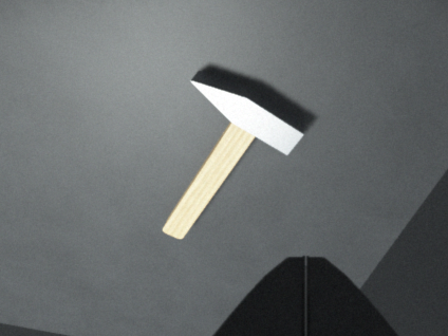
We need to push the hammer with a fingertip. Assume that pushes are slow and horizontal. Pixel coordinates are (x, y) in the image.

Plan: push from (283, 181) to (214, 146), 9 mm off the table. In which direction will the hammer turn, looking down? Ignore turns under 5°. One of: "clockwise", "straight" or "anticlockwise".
clockwise
